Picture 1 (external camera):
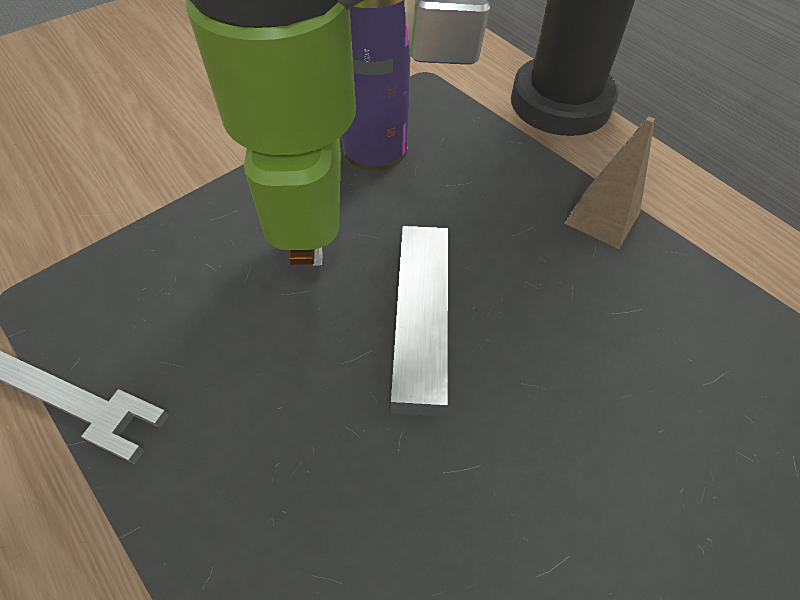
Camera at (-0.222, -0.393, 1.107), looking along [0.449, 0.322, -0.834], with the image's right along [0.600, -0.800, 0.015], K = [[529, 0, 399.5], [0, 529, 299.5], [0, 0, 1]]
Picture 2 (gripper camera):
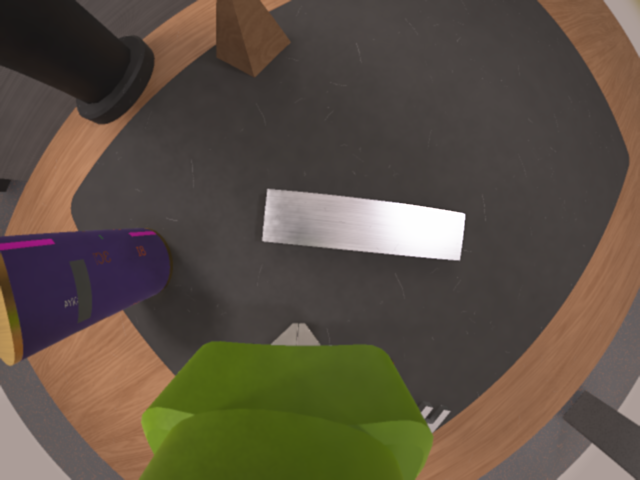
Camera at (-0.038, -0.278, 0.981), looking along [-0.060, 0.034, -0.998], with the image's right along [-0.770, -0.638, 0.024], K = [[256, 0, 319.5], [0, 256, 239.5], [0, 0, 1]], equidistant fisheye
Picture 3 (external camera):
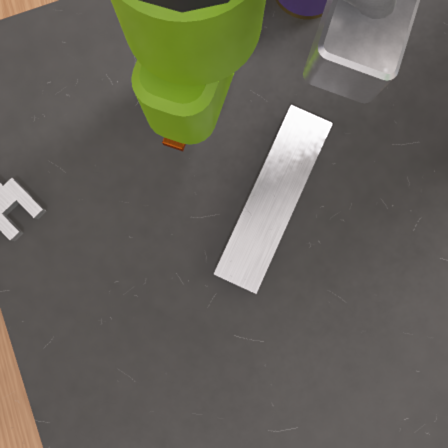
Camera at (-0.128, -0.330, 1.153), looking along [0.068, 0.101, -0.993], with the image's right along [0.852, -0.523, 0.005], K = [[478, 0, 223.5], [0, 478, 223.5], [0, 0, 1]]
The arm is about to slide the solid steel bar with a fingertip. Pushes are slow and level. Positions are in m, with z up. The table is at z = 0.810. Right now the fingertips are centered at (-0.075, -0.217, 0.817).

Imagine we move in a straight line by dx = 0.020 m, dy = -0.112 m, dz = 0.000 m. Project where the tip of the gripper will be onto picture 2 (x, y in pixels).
(383, 179)

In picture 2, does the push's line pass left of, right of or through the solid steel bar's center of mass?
Left of it

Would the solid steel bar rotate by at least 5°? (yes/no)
yes

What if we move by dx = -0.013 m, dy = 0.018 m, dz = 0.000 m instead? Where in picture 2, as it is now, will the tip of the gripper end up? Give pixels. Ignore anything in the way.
(297, 354)

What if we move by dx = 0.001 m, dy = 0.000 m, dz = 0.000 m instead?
(298, 326)

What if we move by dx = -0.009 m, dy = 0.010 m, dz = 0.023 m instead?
(298, 359)

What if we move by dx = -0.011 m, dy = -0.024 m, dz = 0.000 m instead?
(334, 312)
